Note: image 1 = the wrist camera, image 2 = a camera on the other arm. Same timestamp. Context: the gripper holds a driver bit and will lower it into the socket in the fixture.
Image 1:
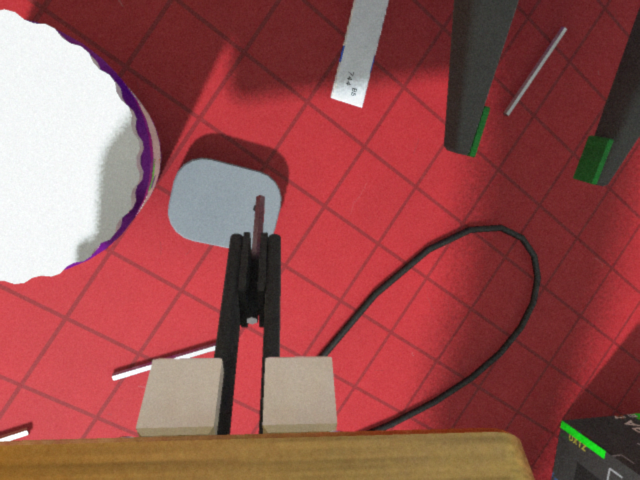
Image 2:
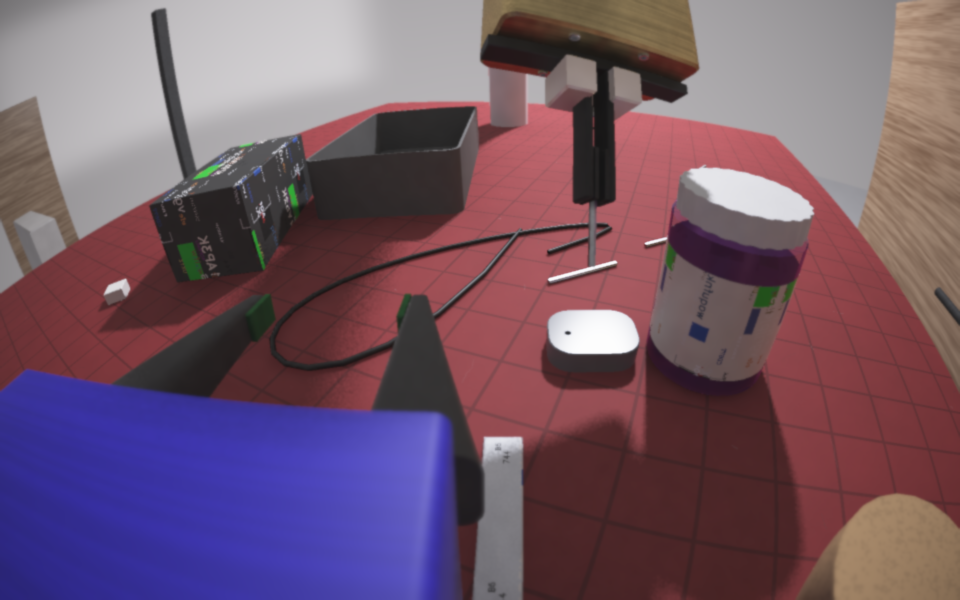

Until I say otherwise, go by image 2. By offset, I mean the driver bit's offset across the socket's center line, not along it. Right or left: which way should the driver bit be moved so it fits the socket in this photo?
left
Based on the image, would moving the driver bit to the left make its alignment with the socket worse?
No
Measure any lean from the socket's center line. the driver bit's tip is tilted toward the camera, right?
yes
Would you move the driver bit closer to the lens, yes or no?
No
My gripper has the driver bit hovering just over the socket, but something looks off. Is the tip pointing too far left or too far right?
Too far right.
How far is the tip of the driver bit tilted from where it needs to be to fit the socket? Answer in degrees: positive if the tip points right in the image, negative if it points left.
+3°
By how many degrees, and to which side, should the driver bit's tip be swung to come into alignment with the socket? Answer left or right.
3 degrees, left
